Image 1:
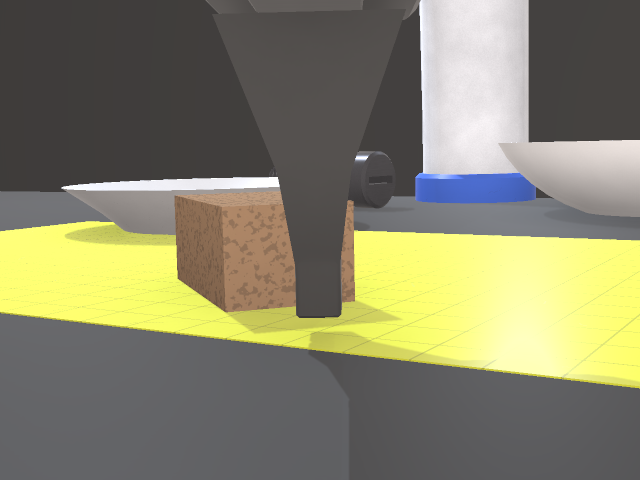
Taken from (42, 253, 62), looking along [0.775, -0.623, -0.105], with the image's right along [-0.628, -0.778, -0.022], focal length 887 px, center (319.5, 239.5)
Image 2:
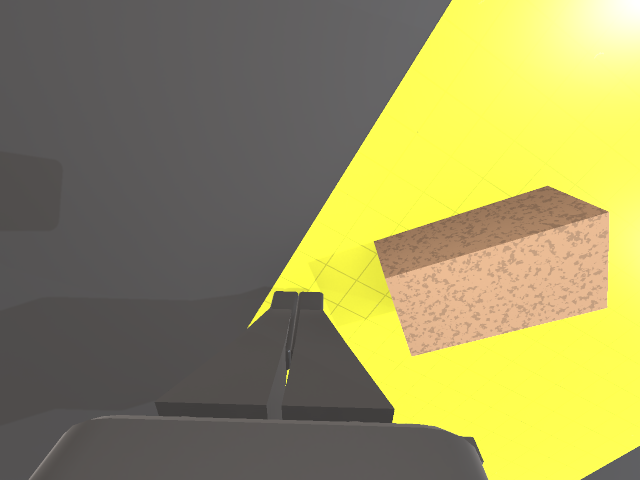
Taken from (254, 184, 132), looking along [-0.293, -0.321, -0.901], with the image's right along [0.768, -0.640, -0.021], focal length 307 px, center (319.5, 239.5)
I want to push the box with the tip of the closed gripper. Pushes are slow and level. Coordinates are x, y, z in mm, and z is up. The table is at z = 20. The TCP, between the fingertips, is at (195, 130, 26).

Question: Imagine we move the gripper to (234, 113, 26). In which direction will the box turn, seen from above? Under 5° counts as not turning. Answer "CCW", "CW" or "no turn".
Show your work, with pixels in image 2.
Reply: The push goes from (298, 300) to (399, 278).
In image 2, it goes mostly right.
The center of mass is at (479, 271). Projected to the push's height, it's at (470, 261).
The push's line passes through the center of mass.
Pushing right, through the center of mass, slides it with almost no turn.
Answer: no turn
